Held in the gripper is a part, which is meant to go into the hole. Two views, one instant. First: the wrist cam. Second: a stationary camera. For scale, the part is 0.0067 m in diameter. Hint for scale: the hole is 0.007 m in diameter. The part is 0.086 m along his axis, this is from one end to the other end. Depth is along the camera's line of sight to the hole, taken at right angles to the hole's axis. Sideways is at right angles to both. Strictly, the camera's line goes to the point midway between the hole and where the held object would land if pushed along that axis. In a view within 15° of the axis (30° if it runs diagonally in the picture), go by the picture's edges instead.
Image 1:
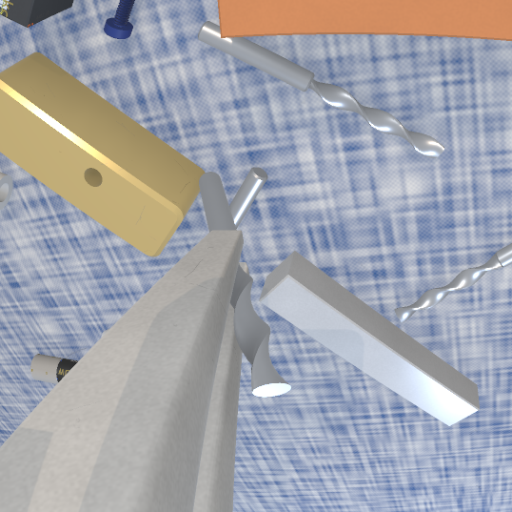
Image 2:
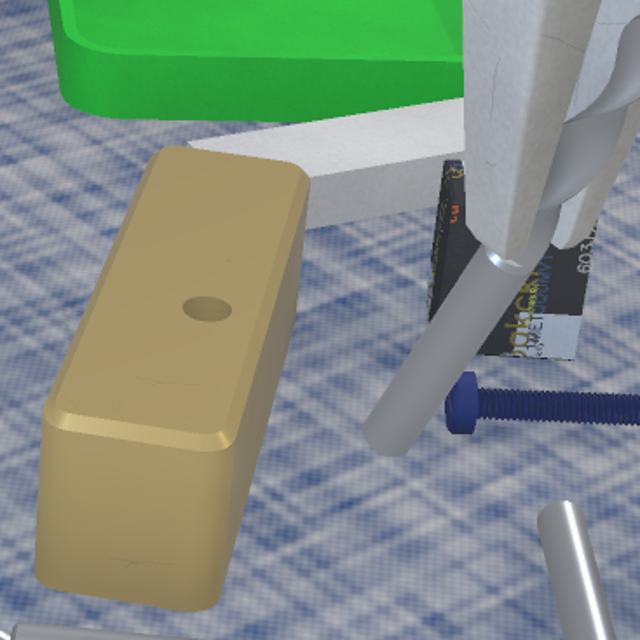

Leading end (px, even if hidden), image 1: (209, 181)
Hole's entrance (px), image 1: (93, 177)
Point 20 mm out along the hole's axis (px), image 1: (63, 211)
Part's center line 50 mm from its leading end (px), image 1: (234, 272)
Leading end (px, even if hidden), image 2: (385, 438)
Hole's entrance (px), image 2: (207, 308)
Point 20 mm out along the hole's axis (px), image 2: (218, 183)
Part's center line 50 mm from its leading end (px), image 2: (554, 187)
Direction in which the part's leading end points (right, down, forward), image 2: [-0.34, 0.64, 0.69]
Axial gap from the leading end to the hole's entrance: 5 mm
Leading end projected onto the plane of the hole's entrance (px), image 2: (381, 467)
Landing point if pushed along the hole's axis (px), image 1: (214, 174)
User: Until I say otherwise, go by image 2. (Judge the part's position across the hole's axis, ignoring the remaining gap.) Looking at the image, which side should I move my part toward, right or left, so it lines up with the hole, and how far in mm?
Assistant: Left, 25 mm
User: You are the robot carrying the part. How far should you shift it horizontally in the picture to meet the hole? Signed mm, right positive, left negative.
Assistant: -25 mm
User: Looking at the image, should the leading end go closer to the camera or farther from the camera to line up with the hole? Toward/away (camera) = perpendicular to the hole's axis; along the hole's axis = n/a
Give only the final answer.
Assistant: Farther
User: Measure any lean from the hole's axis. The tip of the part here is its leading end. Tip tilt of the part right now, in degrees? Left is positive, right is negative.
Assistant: +17°
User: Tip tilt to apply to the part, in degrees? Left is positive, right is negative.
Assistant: -17°
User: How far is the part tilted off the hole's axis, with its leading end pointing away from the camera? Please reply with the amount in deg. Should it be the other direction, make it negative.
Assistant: 18
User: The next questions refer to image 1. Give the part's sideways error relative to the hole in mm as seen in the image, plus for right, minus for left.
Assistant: +30 mm
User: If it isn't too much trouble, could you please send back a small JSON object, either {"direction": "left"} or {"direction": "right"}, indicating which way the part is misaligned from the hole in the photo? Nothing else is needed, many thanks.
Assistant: {"direction": "right"}
